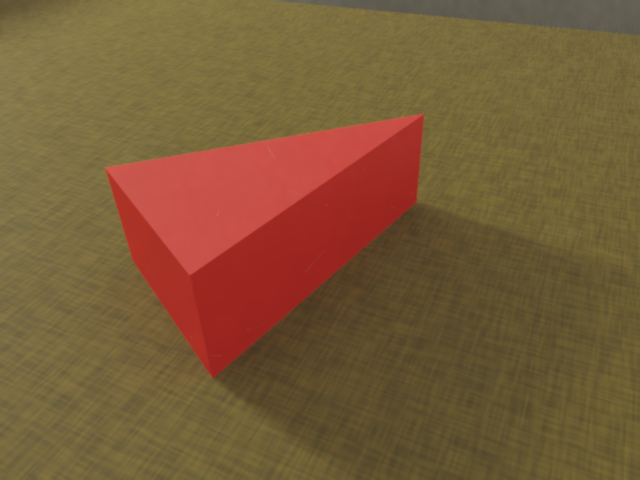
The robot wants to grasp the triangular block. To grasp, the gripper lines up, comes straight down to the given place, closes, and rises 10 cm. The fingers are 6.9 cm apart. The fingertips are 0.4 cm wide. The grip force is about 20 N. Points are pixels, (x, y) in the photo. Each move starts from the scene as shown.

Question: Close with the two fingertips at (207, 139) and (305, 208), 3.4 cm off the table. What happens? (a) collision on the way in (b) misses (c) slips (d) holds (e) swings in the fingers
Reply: a

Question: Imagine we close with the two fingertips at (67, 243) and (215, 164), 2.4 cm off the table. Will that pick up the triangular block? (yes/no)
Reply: no

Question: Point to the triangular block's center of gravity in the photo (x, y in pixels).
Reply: (258, 225)

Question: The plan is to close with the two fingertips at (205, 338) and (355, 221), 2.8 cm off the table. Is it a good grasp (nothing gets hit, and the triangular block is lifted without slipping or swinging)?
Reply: No.

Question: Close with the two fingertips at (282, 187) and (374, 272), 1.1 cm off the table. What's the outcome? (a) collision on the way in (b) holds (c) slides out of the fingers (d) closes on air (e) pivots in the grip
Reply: b

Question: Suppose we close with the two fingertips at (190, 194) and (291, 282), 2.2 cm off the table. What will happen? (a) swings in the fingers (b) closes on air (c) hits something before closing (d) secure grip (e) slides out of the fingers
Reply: d

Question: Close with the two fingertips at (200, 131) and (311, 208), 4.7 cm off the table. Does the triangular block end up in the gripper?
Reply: No

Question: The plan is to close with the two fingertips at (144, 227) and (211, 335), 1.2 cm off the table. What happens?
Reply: A finger hits the triangular block on the way in.
